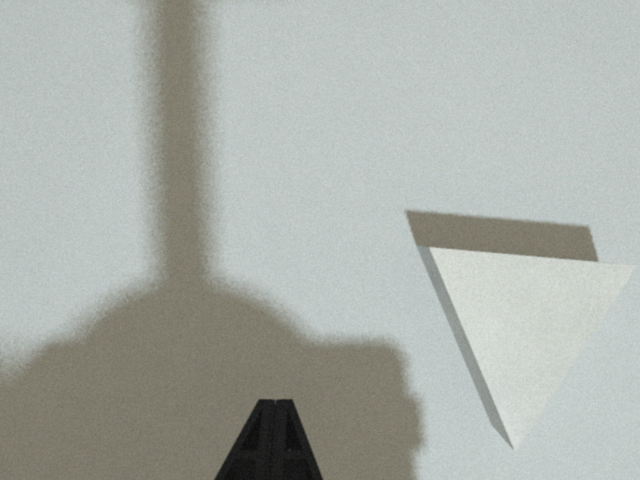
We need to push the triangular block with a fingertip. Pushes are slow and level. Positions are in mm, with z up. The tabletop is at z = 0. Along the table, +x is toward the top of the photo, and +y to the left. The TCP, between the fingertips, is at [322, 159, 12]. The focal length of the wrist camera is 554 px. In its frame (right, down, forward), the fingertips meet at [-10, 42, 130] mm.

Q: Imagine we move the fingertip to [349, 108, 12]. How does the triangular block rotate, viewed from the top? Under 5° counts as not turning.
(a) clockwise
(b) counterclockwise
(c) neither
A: a
